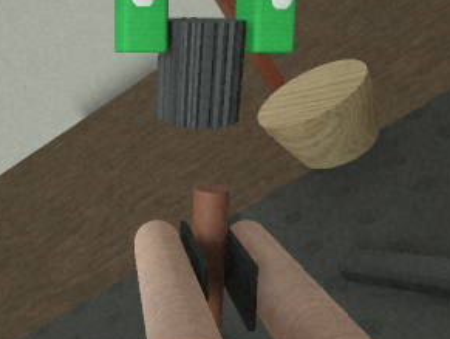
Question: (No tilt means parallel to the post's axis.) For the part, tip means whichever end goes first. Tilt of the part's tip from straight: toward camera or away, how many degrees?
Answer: Away, 5°
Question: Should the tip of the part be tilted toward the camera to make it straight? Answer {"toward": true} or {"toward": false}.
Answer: {"toward": true}
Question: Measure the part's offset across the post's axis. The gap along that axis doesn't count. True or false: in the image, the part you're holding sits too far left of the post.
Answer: True
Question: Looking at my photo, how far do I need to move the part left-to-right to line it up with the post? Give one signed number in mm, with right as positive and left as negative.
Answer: +4 mm
